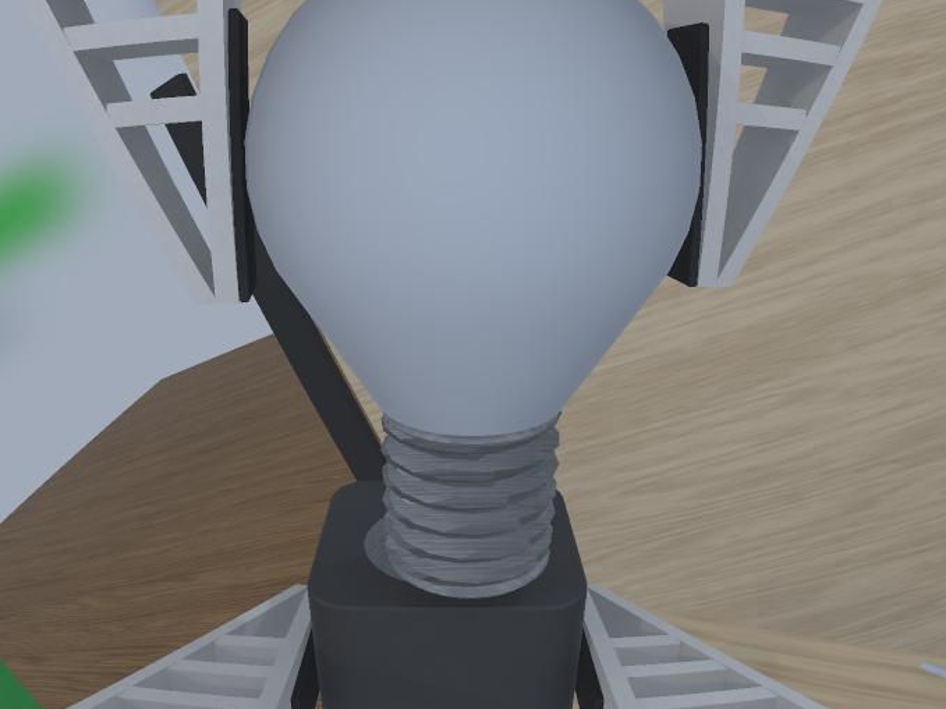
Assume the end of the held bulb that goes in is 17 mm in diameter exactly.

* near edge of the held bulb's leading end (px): [469, 598]
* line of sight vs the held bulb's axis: 57 degrees
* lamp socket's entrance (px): [442, 541]
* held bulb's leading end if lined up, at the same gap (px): [442, 518]
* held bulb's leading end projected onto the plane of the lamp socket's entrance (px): [468, 577]
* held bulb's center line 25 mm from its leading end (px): [471, 314]
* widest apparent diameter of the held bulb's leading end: 151 px
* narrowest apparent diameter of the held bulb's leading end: 82 px
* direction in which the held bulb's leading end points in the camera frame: [0.00, 0.95, 0.33]

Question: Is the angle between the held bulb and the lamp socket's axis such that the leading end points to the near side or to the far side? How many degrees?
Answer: 0 degrees
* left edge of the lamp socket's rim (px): [364, 540]
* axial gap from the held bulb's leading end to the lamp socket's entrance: 3 mm

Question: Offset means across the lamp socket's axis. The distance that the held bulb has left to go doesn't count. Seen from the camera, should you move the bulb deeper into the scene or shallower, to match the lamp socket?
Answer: Deeper

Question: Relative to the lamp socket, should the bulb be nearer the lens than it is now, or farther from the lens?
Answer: Farther
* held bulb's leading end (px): [468, 553]
